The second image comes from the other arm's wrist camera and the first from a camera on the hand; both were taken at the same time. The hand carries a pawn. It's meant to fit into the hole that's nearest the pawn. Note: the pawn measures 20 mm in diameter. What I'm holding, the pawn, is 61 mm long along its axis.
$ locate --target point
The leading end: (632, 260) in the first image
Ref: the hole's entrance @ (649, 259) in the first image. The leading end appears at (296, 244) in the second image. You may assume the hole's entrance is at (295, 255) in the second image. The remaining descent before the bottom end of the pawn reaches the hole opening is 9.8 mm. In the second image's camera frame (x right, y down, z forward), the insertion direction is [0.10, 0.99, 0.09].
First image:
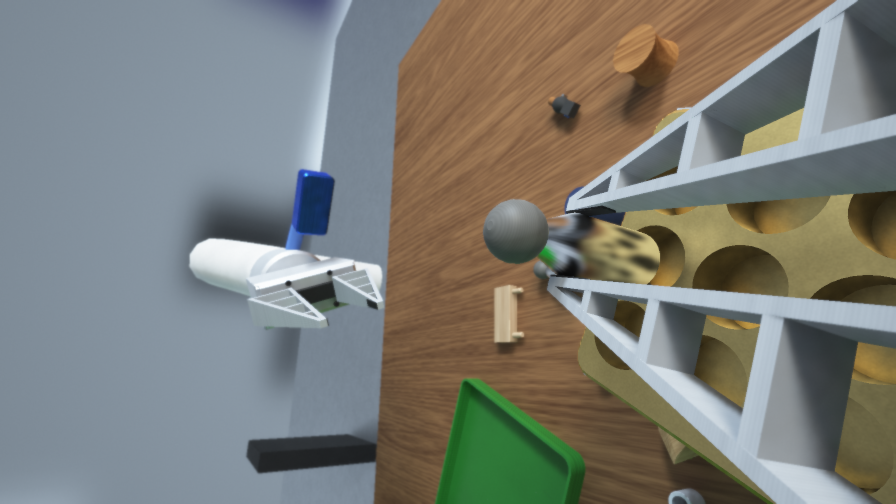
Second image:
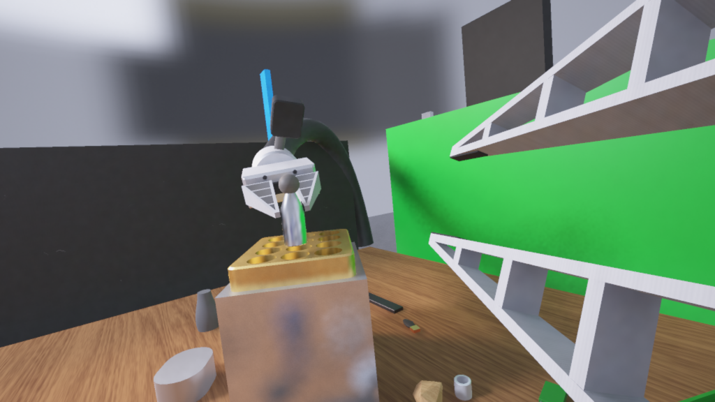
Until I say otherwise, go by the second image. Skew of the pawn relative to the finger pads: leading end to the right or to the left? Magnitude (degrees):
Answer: left, 6°
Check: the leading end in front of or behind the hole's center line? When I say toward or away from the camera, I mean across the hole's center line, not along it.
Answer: behind
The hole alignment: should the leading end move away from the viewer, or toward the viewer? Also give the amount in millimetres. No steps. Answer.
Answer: toward, 1 mm
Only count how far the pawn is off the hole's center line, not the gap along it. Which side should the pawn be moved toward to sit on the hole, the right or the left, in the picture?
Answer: left
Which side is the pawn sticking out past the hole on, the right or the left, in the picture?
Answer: right
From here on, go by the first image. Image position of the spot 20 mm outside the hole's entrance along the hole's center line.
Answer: (613, 250)
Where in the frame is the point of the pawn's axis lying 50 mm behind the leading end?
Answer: (522, 233)
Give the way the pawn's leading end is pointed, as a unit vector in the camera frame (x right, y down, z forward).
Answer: [0.85, 0.16, 0.50]
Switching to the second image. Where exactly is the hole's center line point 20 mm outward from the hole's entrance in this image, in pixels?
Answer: (292, 233)
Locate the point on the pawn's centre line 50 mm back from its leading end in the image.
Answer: (289, 187)
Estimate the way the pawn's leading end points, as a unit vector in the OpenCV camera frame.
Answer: [0.10, 0.99, 0.08]
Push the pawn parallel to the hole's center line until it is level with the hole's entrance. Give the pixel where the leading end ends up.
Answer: (297, 254)
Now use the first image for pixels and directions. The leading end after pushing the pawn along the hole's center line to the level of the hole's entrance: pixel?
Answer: (649, 265)
